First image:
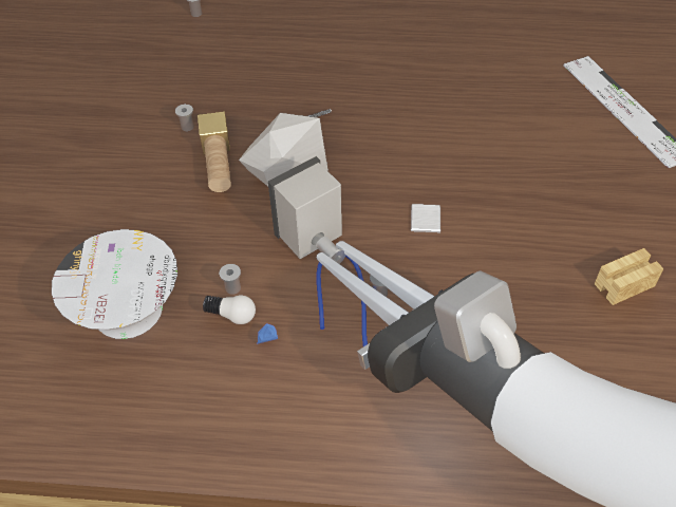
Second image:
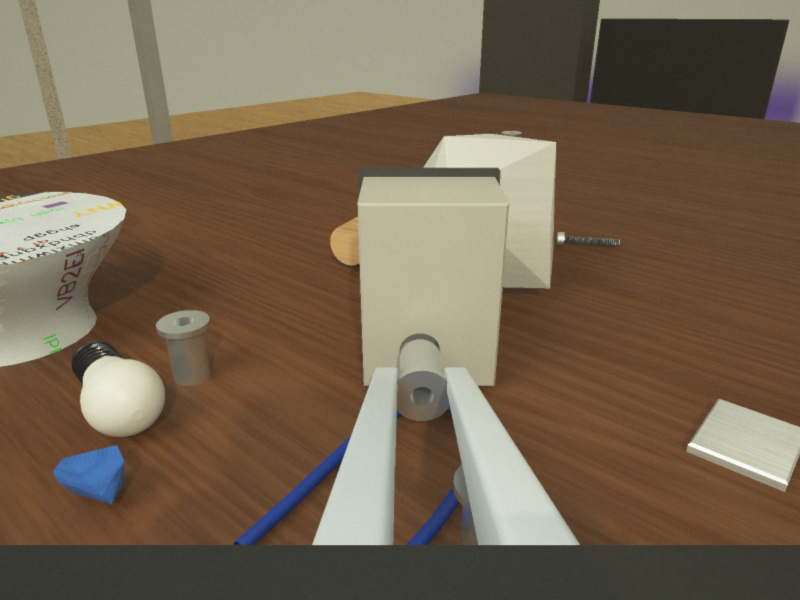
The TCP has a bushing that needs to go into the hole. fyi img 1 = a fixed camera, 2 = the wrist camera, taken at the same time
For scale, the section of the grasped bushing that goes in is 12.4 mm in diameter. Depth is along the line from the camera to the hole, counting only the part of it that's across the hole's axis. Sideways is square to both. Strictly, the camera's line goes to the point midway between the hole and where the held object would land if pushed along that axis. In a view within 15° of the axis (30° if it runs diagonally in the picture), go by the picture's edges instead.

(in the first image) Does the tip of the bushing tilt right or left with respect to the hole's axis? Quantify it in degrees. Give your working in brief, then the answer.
Tip at (322, 242)
20 mm back along its center line: (336, 257)
If it were straight, that would be at (336, 257)
The difference has a component of 0.0 px right
At about 1.24 px/mm, that's 0.0 / 1.24 = 0.0 mm
Its back end leans asin(0.0 / 20) = 0° that way
=> 0 deg
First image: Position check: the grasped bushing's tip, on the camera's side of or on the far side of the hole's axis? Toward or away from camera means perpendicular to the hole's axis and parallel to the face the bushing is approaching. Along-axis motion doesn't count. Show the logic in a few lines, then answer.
The first image: tip at (322, 242), hole at (317, 238)
The second image: tip at (420, 357), hole at (419, 351)
Let g be the gap along the axis, d the offset away from the first image's camera, and s the offset to the right in the first image
s ≈ 0.6 mm
In the first image it looks 4.5 mm out along the axis: 0.84 g + 0.54 d = 4.5
In the second image it looks 1.7 mm out along the axis: 0.51 g + 0.81 d - 0.31 s = 1.7
Solving: g = 6.5 mm, d = -1.8 mm
=> Camera's side
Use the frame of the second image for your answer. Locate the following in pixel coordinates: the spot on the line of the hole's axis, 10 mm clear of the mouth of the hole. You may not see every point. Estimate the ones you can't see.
(420, 368)
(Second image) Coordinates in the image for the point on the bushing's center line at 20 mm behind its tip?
(421, 394)
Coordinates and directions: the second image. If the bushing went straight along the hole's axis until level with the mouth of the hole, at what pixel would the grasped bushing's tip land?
(419, 346)
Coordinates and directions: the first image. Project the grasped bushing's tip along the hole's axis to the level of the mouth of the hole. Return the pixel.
(317, 237)
